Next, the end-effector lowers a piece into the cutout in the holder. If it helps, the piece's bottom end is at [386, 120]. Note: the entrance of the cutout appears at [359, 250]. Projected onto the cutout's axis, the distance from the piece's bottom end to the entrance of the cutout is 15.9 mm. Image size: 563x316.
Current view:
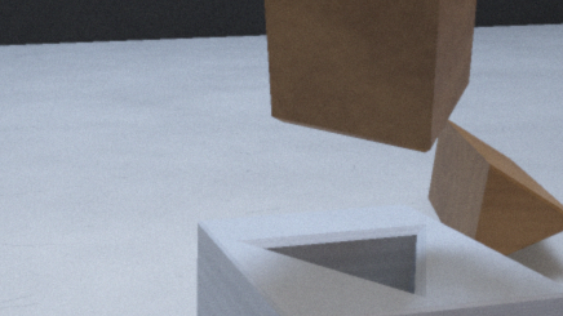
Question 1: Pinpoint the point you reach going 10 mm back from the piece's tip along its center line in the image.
[389, 21]
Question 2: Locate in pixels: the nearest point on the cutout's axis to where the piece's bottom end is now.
[376, 116]
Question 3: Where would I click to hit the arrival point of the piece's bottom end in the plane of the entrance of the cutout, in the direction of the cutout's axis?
[368, 257]
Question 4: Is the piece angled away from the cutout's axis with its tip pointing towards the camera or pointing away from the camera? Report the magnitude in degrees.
Away, 7.5 deg
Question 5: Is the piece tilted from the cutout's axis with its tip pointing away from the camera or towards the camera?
Away
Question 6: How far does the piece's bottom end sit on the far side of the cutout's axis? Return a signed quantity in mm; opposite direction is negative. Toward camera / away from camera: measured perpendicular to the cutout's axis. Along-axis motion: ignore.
-2
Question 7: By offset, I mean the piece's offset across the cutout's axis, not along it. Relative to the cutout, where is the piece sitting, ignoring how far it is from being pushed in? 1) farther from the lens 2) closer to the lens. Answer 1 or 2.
2
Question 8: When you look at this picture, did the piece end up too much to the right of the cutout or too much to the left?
right
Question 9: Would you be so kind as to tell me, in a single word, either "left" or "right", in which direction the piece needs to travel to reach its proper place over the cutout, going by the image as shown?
left
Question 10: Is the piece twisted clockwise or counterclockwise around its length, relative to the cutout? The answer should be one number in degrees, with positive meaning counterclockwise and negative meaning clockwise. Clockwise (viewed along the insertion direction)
-9.9
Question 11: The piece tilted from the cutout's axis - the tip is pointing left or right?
Right
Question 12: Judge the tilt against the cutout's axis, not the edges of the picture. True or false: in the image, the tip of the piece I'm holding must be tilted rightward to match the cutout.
False
